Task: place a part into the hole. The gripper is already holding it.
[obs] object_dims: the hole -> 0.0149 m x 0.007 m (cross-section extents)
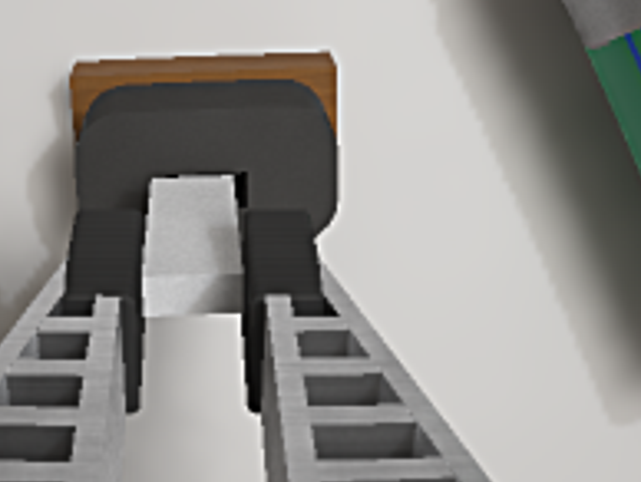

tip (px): [193, 193]
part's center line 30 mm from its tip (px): [192, 267]
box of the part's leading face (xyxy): [151, 175, 234, 211]
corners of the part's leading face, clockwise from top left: [151, 178], [233, 175], [234, 208], [153, 211]
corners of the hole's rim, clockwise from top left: [165, 175], [247, 172], [248, 207], [167, 210]
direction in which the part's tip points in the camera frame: [-0.01, -0.38, 0.93]
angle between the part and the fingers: 6 degrees
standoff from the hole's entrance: 8 mm
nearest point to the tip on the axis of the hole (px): [207, 209]
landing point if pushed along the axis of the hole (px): [192, 176]
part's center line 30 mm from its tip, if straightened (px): [193, 269]
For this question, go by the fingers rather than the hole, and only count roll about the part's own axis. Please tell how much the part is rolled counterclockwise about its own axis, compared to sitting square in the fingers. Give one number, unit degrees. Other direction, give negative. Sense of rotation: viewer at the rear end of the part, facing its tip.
2
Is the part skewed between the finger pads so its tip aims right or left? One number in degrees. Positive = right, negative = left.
0
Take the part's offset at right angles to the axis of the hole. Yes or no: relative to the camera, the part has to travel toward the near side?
No
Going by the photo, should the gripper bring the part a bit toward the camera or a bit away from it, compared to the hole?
A bit away from the camera, 3 mm.
